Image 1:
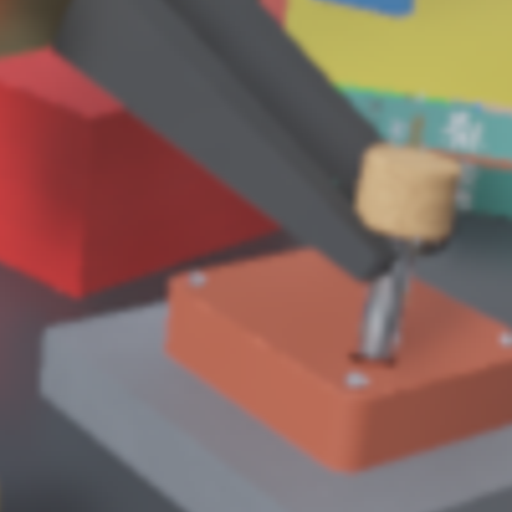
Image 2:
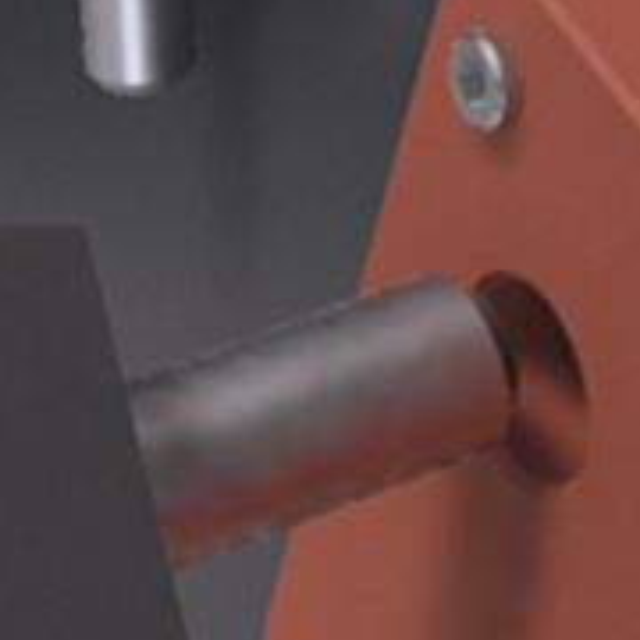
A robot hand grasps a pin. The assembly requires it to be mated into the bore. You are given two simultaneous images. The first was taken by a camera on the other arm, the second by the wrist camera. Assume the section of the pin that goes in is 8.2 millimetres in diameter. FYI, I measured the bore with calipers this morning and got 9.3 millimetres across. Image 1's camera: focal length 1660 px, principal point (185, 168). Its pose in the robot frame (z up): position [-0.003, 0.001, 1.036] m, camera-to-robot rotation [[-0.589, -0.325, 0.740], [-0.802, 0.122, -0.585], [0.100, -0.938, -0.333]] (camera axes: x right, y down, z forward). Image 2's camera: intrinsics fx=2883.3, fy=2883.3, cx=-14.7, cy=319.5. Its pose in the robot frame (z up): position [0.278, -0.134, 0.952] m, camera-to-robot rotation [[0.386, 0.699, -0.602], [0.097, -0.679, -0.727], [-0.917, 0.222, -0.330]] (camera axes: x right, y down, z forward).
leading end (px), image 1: (374, 356)
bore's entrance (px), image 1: (373, 358)
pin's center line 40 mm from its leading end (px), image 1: (413, 168)
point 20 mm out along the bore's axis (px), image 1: (386, 269)
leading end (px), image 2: (486, 350)
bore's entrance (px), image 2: (523, 385)
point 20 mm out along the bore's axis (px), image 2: (107, 496)
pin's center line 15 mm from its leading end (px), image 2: (177, 466)
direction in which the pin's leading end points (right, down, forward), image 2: [0.91, -0.32, 0.27]
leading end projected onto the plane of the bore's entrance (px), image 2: (513, 343)
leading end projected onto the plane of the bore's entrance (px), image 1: (373, 362)

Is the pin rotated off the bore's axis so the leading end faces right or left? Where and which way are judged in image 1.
left

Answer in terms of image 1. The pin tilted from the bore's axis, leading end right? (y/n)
no

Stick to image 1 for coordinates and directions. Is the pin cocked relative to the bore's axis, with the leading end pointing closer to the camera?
yes

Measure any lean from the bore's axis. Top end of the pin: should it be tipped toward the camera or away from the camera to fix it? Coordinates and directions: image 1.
toward

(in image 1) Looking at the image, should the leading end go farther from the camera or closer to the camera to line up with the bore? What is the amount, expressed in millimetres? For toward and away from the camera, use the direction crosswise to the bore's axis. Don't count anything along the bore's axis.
farther, 1.9 mm

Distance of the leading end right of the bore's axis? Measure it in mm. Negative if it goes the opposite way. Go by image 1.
0.1

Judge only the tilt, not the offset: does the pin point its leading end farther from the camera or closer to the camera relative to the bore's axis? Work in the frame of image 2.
closer

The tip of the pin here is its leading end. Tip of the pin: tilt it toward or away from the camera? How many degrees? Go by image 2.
Away, 3.9°
